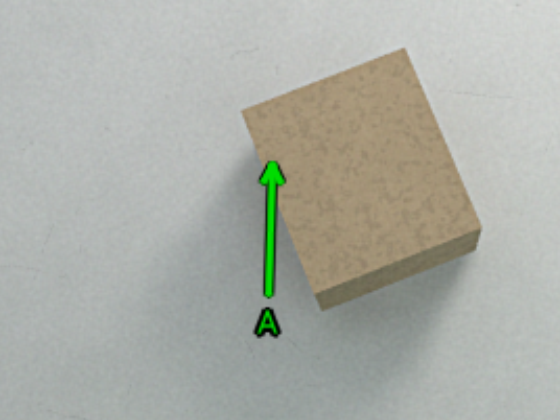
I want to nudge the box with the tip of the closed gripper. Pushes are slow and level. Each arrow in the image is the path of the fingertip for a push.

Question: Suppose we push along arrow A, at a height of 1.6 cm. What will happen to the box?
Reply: It slides, and turns clockwise by about 15° (seen from above).

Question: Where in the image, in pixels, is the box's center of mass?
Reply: [362, 183]

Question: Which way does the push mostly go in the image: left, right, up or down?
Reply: up
